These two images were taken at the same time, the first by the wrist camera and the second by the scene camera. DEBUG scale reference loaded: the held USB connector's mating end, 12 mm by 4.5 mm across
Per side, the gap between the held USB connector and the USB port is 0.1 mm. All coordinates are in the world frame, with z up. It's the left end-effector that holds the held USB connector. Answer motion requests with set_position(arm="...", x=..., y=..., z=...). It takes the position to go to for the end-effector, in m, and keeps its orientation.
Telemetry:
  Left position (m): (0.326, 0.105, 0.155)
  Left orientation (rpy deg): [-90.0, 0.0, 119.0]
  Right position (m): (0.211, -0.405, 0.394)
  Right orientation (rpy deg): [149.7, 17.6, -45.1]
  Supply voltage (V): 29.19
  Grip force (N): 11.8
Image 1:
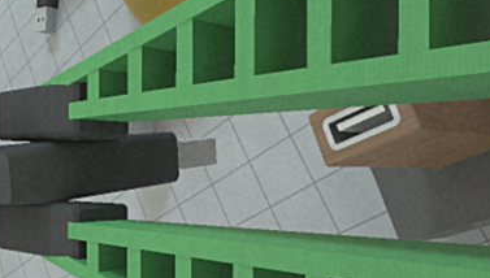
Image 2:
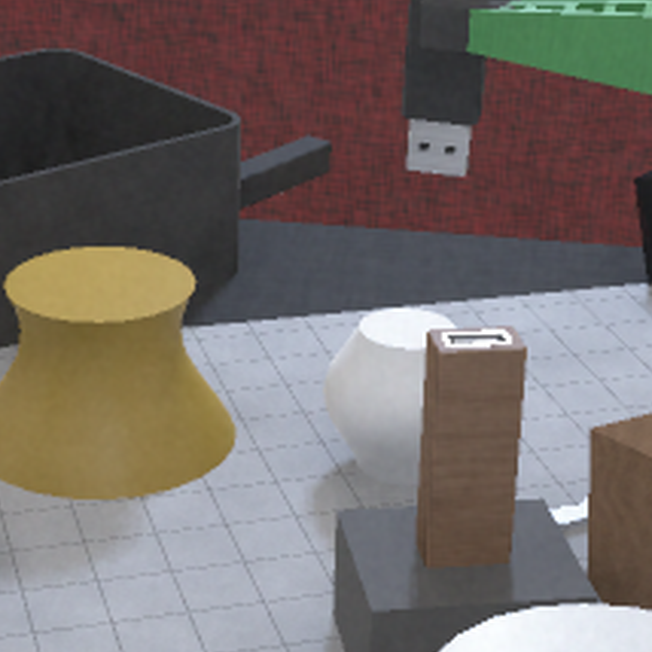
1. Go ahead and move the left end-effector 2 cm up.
set_position(arm="left", x=0.326, y=0.105, z=0.175)

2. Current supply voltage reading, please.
29.19 V
